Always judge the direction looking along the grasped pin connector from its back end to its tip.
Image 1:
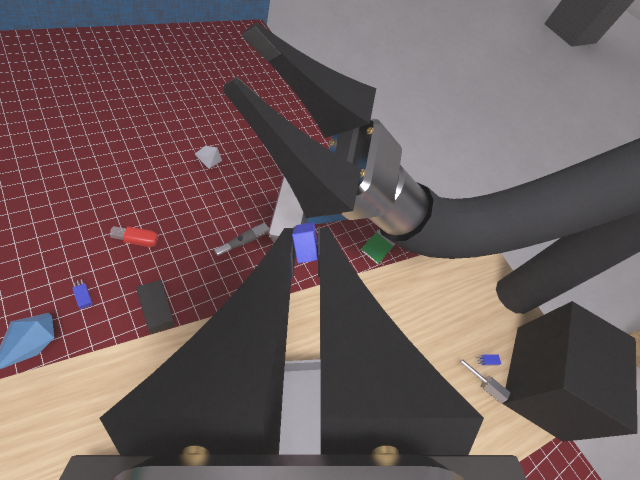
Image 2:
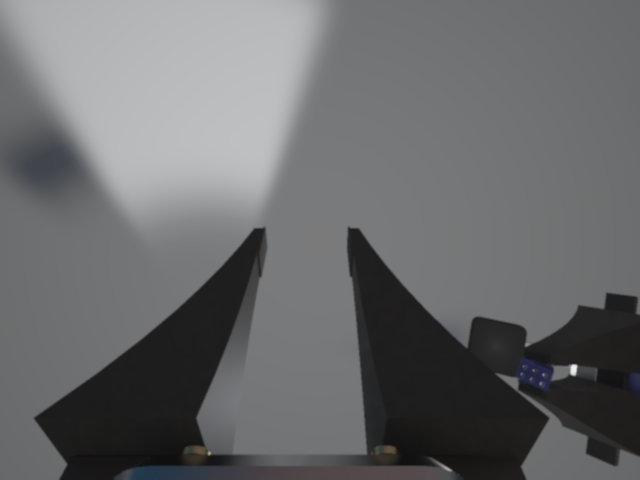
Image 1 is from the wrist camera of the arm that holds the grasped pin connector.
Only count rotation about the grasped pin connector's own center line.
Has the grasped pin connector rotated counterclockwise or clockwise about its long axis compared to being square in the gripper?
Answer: counterclockwise
